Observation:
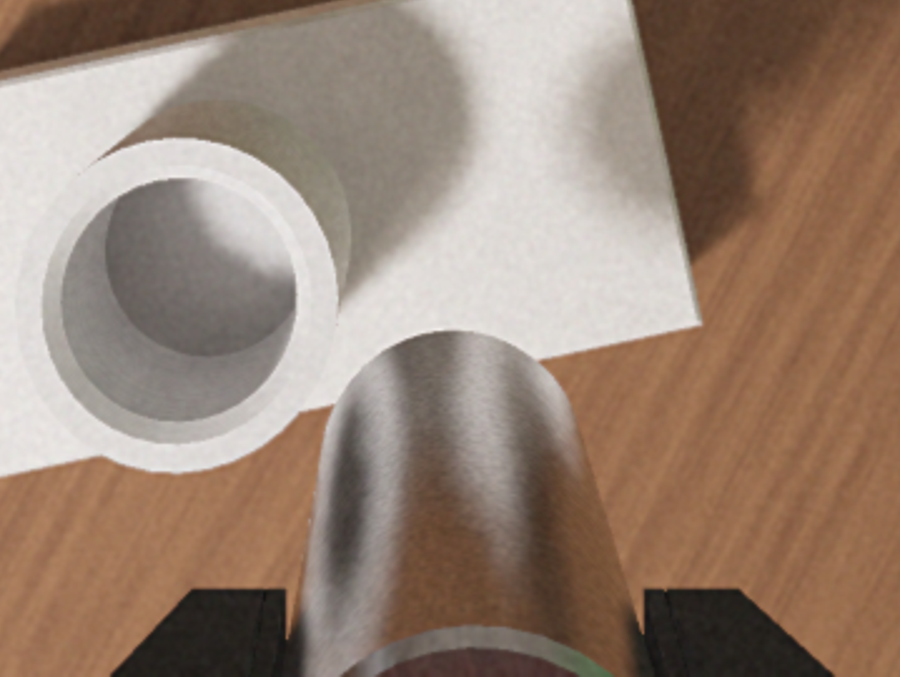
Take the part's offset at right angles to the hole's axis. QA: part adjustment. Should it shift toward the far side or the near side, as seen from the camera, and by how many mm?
Near side, 3.7 mm
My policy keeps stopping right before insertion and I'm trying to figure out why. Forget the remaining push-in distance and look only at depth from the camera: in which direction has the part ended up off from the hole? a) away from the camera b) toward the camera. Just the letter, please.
a
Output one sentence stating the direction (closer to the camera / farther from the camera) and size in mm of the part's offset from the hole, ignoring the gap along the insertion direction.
The part is 3.7 mm farther from the camera.
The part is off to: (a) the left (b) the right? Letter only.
b
